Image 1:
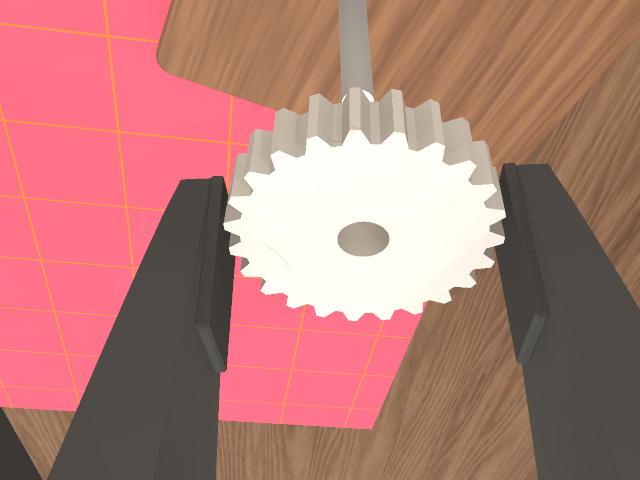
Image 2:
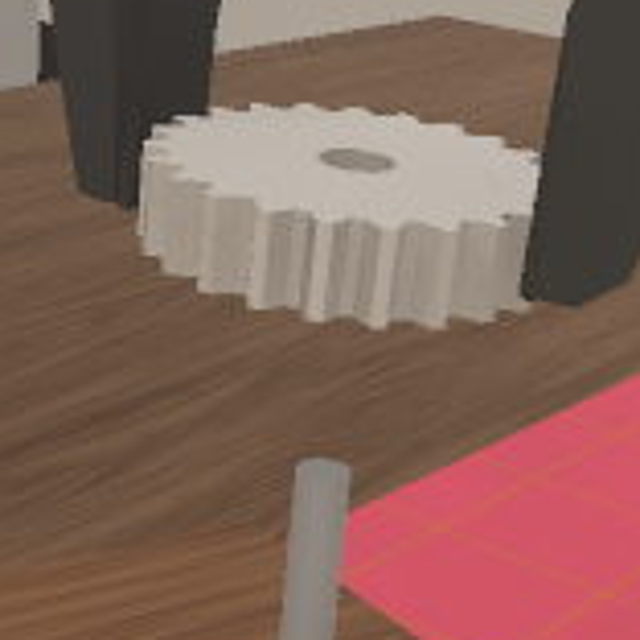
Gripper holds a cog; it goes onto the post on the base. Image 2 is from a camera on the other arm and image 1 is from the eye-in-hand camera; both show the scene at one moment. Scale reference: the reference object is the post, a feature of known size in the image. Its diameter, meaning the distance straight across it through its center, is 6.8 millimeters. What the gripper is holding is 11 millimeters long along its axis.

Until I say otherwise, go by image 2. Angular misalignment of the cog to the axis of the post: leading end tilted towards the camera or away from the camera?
away
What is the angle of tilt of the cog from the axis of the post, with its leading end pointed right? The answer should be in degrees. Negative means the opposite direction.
-1
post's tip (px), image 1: [358, 102]
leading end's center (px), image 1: [362, 196]
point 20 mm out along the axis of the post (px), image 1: [362, 168]
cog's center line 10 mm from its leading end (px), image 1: [363, 237]
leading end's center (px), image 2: [346, 250]
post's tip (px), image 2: [323, 470]
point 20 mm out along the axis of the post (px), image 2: [339, 314]
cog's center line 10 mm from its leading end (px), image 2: [356, 165]
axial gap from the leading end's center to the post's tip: 27.9 mm
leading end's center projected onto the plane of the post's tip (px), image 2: [323, 471]
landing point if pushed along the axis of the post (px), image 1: [357, 101]
